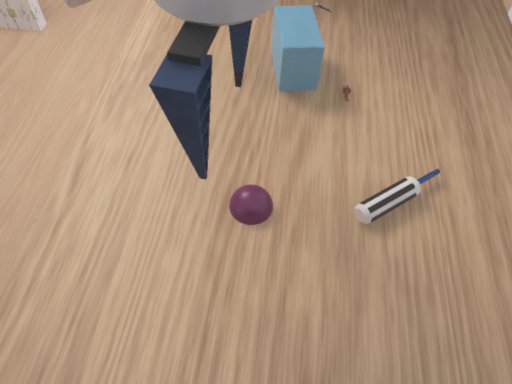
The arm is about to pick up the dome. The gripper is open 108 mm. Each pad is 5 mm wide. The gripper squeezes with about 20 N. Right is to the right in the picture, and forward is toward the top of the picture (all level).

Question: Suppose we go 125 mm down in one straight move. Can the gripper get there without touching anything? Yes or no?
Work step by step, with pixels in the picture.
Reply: Path of the gripper's tip: (222, 127) to (225, 207)
Height above the table: 118 mm to -7 mm
After 119 mm, a finger hits the table at (240, 167).
Answer: No
